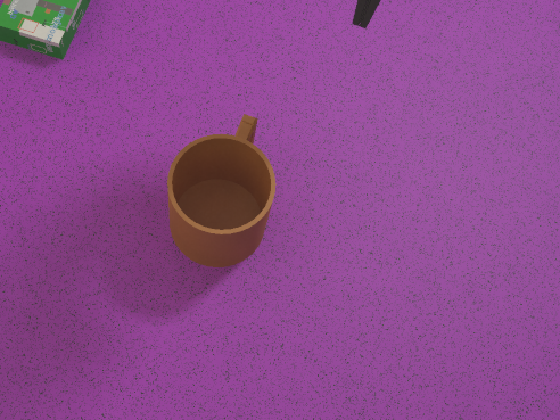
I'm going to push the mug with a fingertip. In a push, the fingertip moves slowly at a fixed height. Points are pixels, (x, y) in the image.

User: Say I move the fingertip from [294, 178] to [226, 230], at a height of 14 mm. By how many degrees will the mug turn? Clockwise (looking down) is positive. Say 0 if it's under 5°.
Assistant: 36
